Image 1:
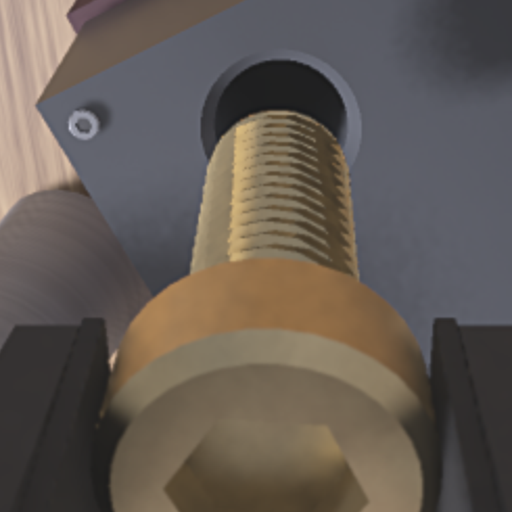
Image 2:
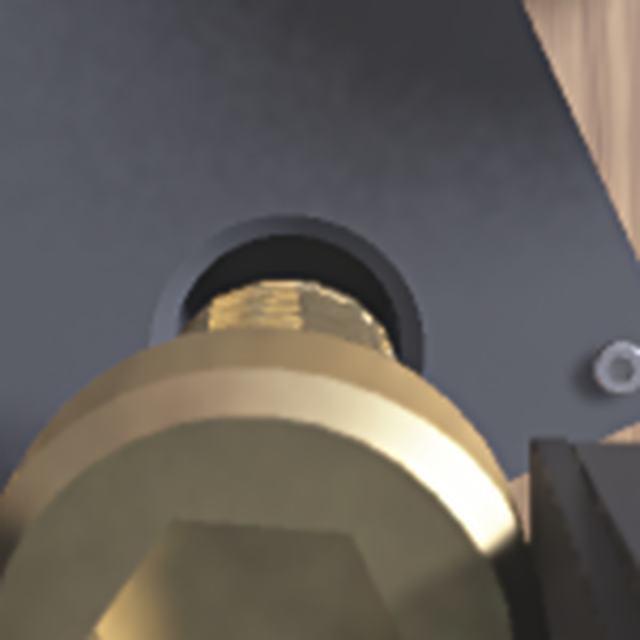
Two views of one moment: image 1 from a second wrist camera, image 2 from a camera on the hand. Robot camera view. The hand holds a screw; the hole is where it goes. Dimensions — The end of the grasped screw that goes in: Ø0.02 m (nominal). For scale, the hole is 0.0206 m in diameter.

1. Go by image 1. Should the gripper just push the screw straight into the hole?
Yes. It's lined up and straight, so slide it straight in.
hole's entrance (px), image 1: (281, 131)
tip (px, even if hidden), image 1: (278, 176)
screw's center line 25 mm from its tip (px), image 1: (275, 258)
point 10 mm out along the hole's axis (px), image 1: (279, 155)
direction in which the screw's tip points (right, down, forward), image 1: [0.00, -0.58, 0.82]
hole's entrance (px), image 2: (287, 351)
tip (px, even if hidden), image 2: (283, 396)
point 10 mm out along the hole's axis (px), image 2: (285, 373)
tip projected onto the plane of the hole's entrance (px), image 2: (287, 353)
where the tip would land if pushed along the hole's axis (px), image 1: (280, 130)
